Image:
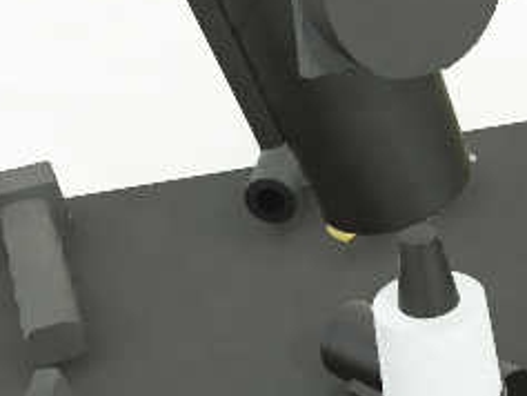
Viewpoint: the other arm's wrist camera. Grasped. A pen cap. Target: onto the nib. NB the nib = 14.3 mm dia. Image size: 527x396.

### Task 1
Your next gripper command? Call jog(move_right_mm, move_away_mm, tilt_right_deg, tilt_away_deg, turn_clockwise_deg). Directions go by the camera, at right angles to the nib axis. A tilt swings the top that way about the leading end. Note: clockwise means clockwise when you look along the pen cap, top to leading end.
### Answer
jog(1.6, 0.1, 11, 5, 0)
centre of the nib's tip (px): (418, 234)
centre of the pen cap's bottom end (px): (395, 185)
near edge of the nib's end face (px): (420, 244)
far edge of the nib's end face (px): (416, 224)
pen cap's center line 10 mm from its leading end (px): (362, 102)
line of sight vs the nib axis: 60°
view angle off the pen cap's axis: 58°
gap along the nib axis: 6.2 mm
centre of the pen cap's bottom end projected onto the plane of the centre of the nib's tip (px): (404, 236)
